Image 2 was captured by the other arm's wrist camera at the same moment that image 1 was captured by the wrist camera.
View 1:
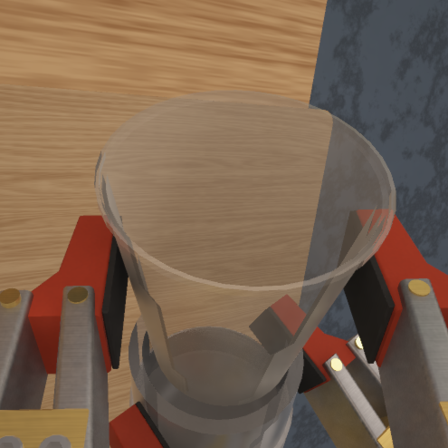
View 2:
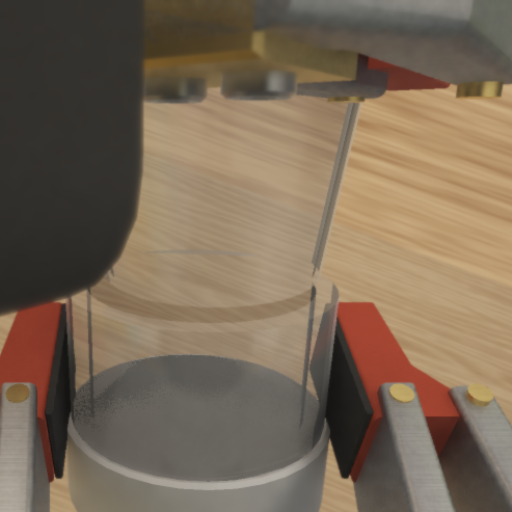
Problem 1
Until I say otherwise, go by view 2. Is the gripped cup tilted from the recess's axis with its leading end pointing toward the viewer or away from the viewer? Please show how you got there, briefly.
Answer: If it were straight, the gripped cup would be seen about 74° from end-on
It's seen about 72° from end-on
Its tail end leans 74 - 72 = 2° toward the viewer, so its leading end points away from the viewer
Final answer: away
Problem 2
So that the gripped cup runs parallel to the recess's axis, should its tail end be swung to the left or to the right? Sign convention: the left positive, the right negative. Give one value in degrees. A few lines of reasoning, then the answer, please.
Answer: Leading end at (210, 269)
30 mm back along its center line: (213, 129)
If it were straight, that would be at (216, 129)
The difference has a component of 3.2 px to the left
At about 4.88 px/mm, that's 3.2 / 4.88 = 0.7 mm
Its tail end leans asin(0.7 / 30) = 1° that way, so its leading end points to the right
Final answer: -1
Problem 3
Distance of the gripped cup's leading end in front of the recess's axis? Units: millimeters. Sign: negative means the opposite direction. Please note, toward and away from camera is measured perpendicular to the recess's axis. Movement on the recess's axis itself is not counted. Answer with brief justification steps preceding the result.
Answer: View 2: leading end at (210, 269), recess at (199, 282)
View 1: leading end at (222, 339), recess at (215, 348)
Let g be the gap along the axis, d the offset away from view 2's camera, and s the offset to the right in view 2
s ≈ 2.4 mm
In view 2 it looks 3.0 mm out along the axis: 0.96 g + 0.3 d = 3.0
In view 1 it looks 1.9 mm across the axis (right is positive): -0.65 d + 0.76 s = 1.9
Solving: g = 3.2 mm, d = -0.1 mm
Final answer: 0.1
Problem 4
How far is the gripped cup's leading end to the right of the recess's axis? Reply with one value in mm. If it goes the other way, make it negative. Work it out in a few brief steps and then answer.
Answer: Leading end at (210, 269), recess at (199, 282)
Gap along the axis ≈ 3.2 mm
Pushed straight in, it lands at (210, 282)
Its miss has a component of 10.6 px to the right
Scale that way ≈ 4.45 px/mm
Offset = 10.6 / 4.45 = 2.4 mm
Final answer: 2.4
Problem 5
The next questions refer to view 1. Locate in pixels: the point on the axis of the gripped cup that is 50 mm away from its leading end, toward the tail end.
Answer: (234, 243)
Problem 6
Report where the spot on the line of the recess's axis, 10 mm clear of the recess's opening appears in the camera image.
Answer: (217, 331)
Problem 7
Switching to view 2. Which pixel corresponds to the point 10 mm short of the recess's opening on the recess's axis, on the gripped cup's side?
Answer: (200, 238)
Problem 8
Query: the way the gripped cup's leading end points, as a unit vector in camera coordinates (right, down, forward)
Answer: [0.03, 0.93, 0.37]
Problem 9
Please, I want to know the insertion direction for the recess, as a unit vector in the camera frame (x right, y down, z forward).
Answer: [0.00, 0.94, 0.34]
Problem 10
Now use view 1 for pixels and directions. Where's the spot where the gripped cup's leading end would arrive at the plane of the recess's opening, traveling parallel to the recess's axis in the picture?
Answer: (221, 345)
